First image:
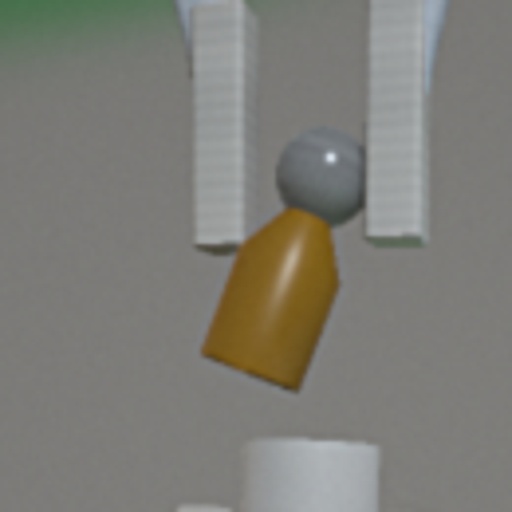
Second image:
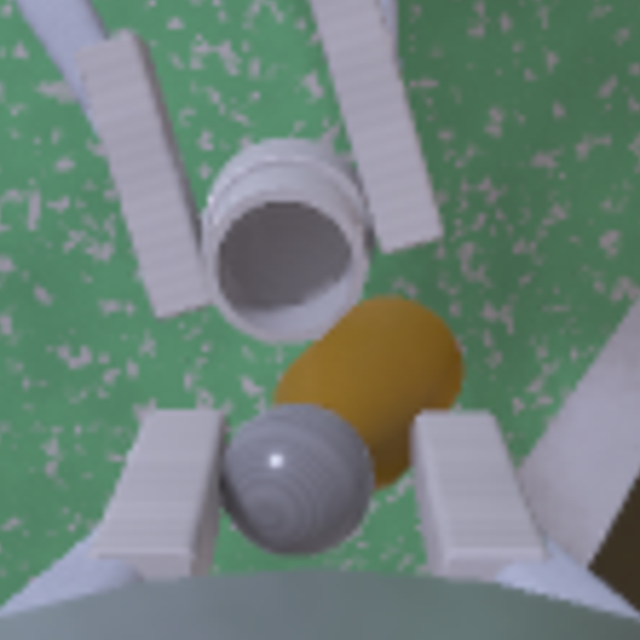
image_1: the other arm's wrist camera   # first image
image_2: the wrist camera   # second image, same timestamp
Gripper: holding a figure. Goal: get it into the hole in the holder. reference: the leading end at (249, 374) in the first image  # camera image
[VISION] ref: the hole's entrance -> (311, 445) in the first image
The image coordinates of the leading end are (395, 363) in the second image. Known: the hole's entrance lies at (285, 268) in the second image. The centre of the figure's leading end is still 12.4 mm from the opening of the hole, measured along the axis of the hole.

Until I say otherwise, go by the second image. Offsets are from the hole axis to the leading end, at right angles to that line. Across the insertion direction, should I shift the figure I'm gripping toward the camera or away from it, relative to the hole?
I should shift it toward the camera.

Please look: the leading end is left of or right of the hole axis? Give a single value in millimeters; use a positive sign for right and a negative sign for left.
14
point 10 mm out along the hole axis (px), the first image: (314, 381)
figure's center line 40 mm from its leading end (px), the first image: (335, 148)
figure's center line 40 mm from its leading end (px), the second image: (278, 501)
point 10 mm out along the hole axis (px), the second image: (282, 292)
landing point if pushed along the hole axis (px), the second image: (391, 329)
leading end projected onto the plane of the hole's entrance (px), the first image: (246, 447)
